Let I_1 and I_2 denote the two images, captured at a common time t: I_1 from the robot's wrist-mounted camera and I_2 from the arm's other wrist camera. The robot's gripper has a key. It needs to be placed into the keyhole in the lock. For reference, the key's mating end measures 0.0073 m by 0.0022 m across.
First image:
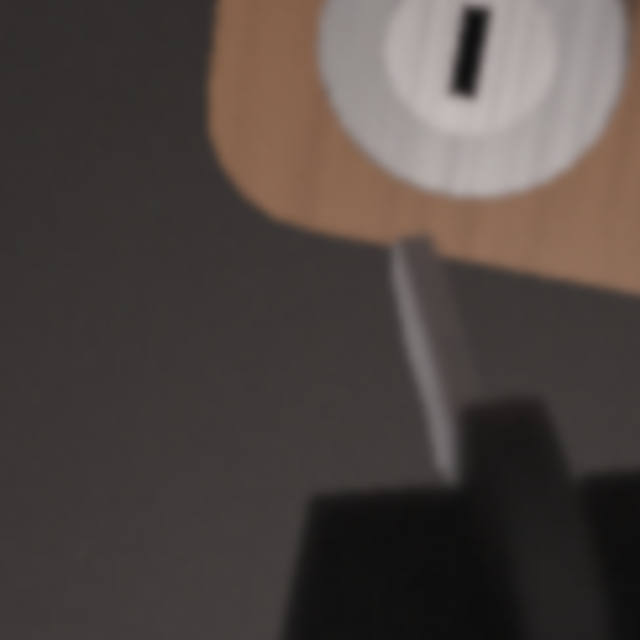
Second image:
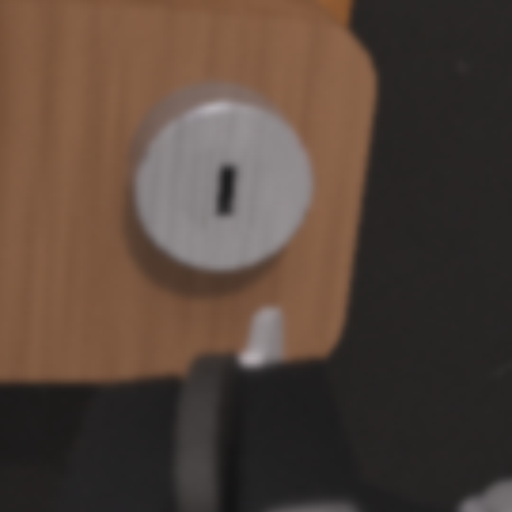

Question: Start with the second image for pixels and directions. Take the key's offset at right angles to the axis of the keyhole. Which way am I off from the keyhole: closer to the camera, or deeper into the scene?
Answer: Closer to the camera.
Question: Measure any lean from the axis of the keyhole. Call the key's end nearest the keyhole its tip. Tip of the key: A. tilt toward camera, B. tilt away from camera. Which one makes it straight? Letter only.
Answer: A
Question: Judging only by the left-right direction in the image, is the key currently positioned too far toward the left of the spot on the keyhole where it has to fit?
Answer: Yes
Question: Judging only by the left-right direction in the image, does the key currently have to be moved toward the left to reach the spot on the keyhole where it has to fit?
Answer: No
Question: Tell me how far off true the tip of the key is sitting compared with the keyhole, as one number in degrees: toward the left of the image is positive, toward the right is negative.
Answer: -14.3°
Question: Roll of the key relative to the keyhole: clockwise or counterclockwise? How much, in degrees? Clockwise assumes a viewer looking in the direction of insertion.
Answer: counterclockwise, 13.0°
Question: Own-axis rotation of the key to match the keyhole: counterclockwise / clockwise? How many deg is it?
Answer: clockwise, 13.0°
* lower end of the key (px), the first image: (410, 266)
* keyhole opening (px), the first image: (469, 52)
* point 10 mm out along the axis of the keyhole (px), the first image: (451, 93)
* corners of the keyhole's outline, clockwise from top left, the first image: (462, 2), (493, 8), (476, 101), (446, 95)
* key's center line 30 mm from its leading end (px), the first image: (491, 537)
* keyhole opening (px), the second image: (226, 190)
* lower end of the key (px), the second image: (272, 318)
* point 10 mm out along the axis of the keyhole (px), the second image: (239, 217)
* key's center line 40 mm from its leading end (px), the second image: (229, 491)
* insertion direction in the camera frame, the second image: [-0.30, -0.42, 0.86]
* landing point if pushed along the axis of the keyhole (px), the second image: (211, 187)
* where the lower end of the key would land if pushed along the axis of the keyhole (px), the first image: (494, 60)
